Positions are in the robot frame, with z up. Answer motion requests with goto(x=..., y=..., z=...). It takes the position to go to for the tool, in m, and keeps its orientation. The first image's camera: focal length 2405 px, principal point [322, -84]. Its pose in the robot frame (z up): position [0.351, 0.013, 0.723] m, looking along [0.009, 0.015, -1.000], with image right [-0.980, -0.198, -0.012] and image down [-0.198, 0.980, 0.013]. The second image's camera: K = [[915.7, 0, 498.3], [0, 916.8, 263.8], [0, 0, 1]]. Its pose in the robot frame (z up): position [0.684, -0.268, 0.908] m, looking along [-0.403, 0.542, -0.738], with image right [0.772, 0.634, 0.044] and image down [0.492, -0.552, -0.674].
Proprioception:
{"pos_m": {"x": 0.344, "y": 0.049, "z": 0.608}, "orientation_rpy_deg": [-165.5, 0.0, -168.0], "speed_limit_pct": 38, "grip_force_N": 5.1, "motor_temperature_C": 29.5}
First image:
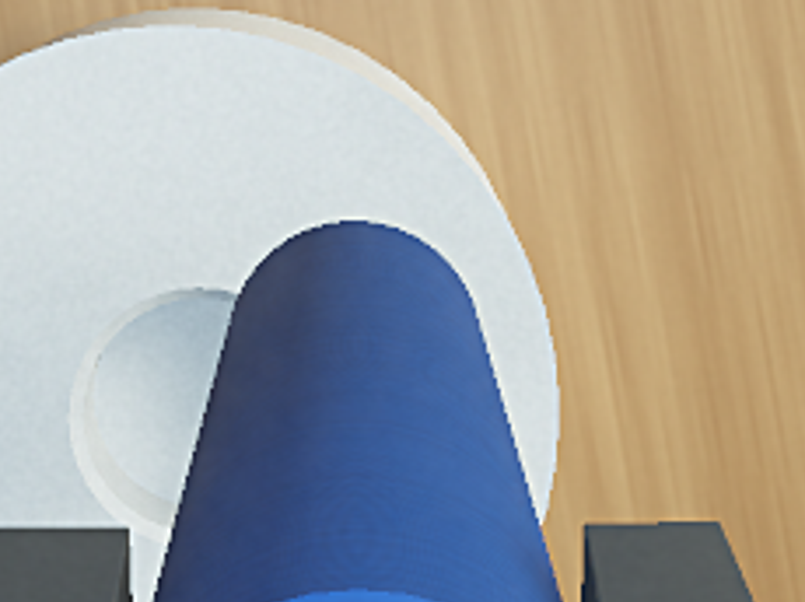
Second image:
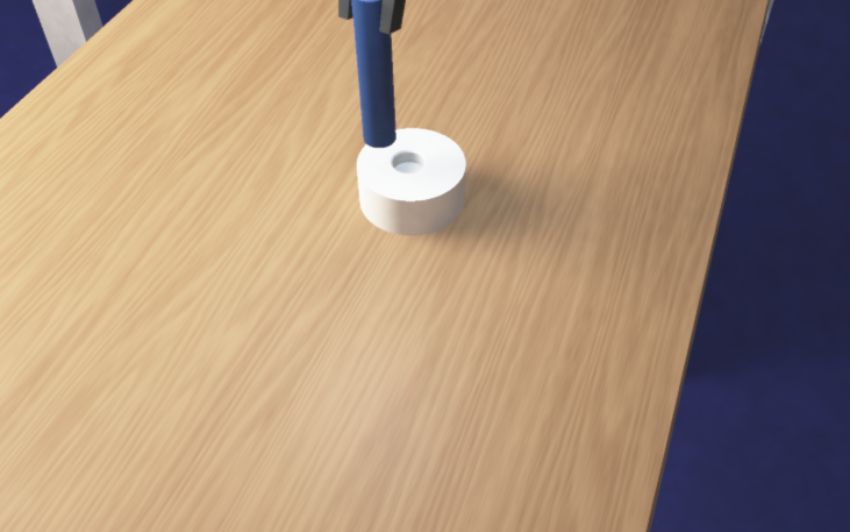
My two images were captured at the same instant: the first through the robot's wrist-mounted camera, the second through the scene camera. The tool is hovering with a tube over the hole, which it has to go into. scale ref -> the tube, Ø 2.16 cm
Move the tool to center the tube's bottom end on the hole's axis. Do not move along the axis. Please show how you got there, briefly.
Now at {"x": 0.344, "y": 0.049, "z": 0.608}
Move by {"x": 0.012, "y": 0.014, "z": 0.000}
x: 0.344 + 0.012 = 0.356
y: 0.049 + 0.014 = 0.063
z: 0.608 + 0.000 = 0.608
So: goto(x=0.356, y=0.063, z=0.608)

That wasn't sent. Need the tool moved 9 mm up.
goto(x=0.344, y=0.049, z=0.617)
